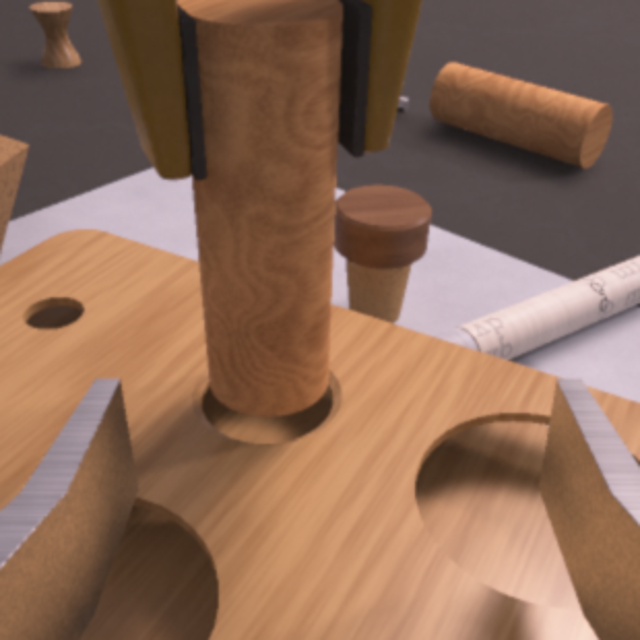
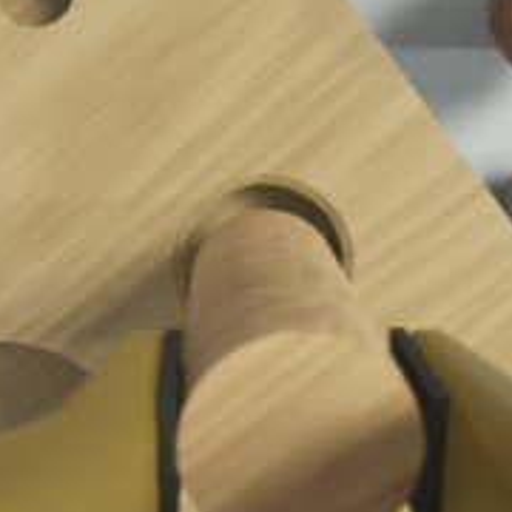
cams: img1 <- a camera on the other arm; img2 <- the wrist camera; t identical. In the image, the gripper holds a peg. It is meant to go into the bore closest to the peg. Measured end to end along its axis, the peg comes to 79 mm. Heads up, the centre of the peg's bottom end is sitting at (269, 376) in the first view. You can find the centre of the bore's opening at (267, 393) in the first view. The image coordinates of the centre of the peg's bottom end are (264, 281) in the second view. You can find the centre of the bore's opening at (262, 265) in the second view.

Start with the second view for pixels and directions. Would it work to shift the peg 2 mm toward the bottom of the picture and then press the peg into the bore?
No. That move goes the wrong way. Move the peg 2 mm toward the top of the picture. Then guide it straight in.
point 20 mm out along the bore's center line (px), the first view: (265, 323)
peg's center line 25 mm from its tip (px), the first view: (267, 283)
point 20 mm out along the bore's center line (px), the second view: (268, 290)
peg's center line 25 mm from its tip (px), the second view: (271, 317)
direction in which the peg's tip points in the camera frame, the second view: [0.01, -0.29, 0.96]
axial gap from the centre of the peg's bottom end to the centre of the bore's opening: 6 mm
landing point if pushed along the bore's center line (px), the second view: (262, 274)
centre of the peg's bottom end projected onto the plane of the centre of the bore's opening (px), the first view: (269, 398)
